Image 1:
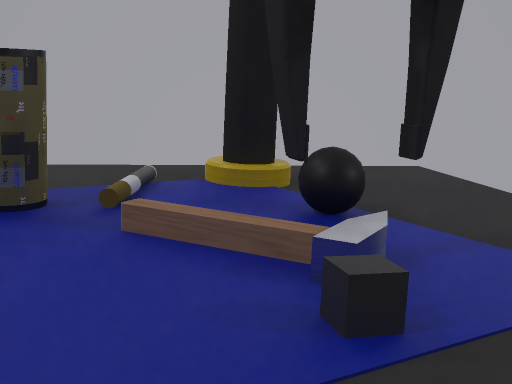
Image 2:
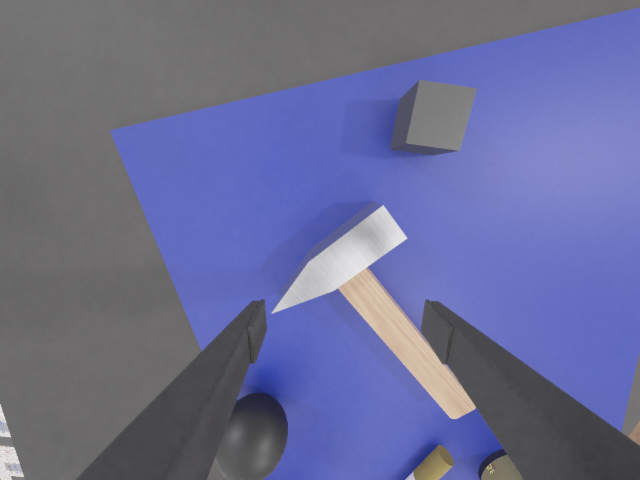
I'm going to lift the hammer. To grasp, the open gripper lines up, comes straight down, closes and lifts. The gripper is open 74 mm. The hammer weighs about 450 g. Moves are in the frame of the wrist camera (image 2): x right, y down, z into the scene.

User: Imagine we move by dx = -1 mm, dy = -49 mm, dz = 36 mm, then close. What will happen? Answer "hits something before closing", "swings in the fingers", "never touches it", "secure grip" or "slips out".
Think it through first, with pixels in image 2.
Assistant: Open fingertips: (278, 219) and (394, 219)
Their height above the table: 17 mm
Way in: a finger hits the hammer at (399, 227).
Answer: hits something before closing
